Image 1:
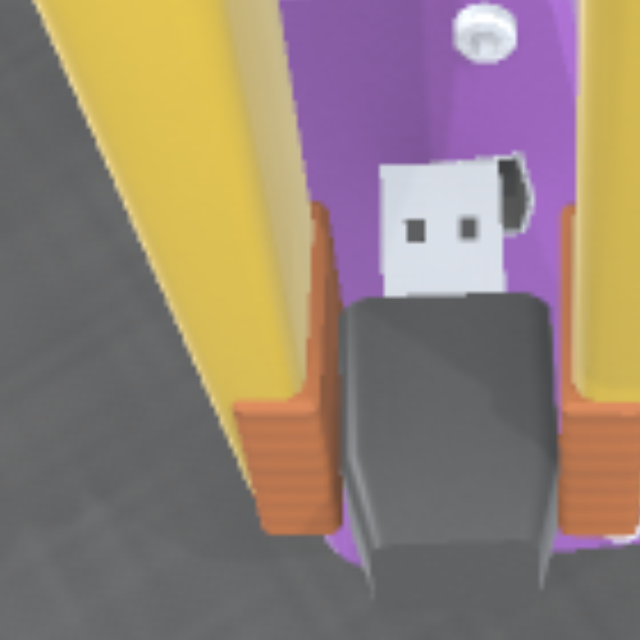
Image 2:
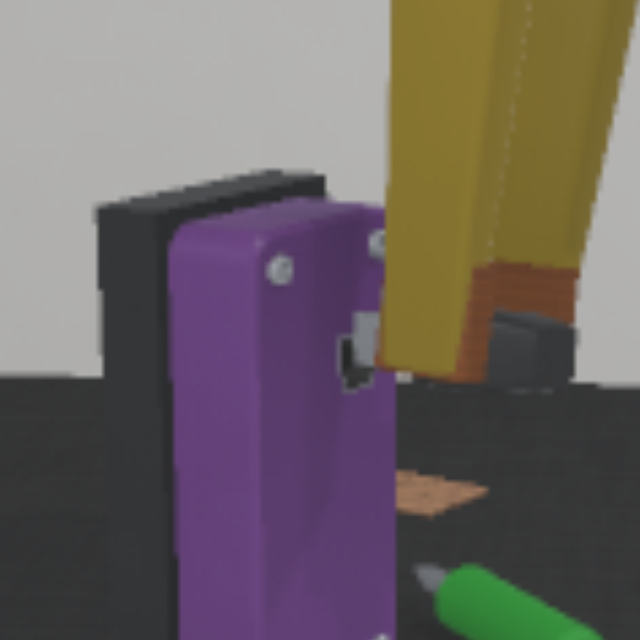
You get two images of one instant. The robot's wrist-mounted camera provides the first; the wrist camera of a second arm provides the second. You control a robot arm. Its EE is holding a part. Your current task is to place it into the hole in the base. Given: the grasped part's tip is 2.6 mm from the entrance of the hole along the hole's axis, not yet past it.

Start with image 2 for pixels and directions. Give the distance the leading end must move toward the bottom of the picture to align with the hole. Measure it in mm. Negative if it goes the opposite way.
+3.4

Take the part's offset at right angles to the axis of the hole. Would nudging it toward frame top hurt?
Yes

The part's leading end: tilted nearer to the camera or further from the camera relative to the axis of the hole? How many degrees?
nearer, 2°

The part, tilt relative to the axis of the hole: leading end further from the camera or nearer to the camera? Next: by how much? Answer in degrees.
nearer, 2°

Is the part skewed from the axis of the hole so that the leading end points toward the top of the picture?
no

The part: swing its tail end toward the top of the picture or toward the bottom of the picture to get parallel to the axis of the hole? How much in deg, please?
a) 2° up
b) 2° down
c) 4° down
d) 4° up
b

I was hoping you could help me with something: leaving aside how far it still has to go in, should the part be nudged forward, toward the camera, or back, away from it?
back

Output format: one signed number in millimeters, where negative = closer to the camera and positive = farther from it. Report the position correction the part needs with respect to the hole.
2.2

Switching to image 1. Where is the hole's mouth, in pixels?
[470, 200]

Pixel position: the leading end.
[442, 197]

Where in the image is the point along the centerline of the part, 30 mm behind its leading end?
[455, 576]

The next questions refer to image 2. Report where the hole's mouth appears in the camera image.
[358, 360]

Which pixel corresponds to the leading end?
[368, 337]

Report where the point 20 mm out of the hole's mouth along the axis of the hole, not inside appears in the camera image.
[474, 378]

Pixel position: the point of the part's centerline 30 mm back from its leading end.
[555, 357]

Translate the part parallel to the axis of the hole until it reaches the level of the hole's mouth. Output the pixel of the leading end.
[353, 335]

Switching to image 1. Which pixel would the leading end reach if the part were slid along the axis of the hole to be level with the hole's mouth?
[442, 166]

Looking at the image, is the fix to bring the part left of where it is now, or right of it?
The fix is to bring it right.

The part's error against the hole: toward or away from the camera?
Toward
